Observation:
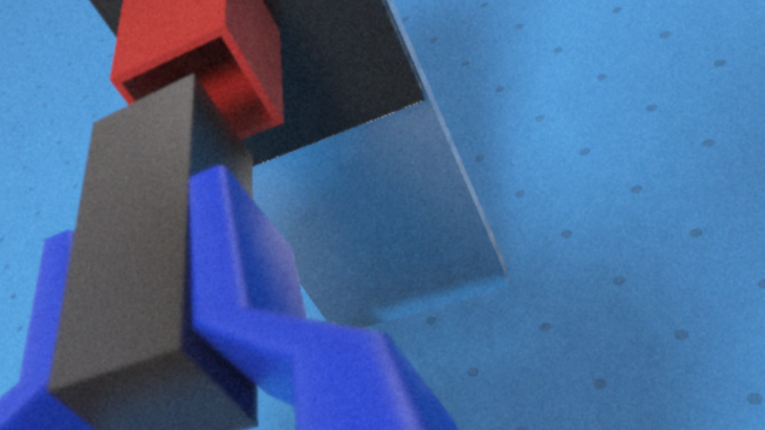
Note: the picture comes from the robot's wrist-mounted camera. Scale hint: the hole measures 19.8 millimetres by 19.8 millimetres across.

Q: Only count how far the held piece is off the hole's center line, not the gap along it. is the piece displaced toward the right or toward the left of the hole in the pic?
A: toward the left

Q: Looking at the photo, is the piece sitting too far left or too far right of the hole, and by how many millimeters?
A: Too far left, 3.7 mm

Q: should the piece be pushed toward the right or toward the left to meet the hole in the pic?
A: toward the right
